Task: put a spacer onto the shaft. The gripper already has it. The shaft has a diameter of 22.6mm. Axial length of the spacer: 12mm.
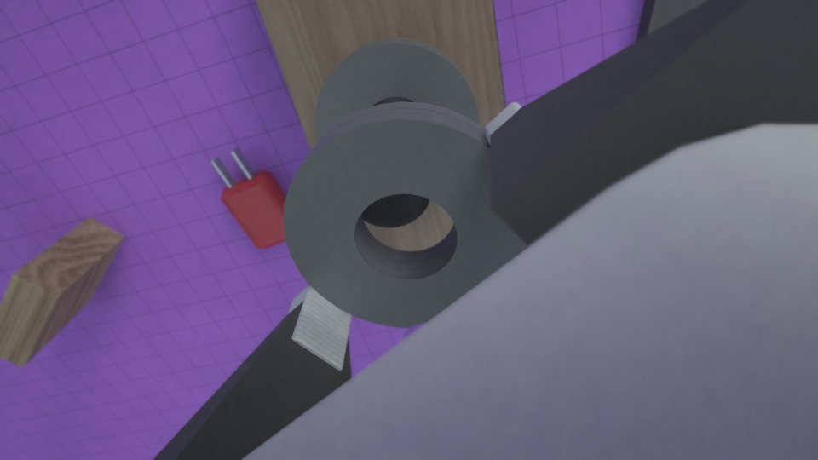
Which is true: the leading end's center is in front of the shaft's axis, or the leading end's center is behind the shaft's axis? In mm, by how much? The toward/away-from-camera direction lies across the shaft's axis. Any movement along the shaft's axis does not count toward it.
behind, 4.2 mm

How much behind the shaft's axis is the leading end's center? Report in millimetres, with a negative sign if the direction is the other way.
4.2

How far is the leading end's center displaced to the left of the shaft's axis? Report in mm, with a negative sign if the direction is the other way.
-6.0

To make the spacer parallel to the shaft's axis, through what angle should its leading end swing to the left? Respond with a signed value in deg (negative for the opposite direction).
1

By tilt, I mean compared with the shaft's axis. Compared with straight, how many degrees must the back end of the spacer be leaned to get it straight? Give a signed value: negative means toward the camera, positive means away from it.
-2°

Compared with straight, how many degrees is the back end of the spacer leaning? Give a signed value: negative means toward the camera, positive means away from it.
+2°
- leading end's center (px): (408, 213)
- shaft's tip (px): (387, 193)
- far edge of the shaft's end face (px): (384, 224)
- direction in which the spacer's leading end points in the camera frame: [0.06, -0.54, 0.84]
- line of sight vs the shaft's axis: 27°
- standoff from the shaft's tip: 1.2 mm
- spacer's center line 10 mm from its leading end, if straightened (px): (407, 233)
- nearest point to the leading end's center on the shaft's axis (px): (386, 195)
